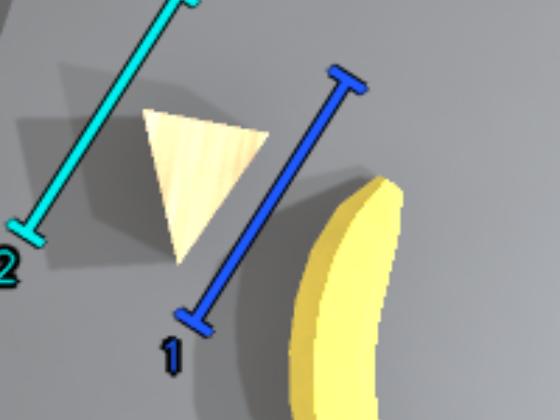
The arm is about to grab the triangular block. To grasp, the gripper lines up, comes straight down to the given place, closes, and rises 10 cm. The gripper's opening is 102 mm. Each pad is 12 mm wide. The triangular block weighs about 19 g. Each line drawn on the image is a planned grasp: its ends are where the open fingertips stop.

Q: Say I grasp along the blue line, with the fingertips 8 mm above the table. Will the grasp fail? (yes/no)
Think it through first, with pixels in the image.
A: Open fingertips: [194, 322] and [347, 79]
Way in: clear.
Between the pads: nothing. They close 8 mm to the side of it.
Answer: yes
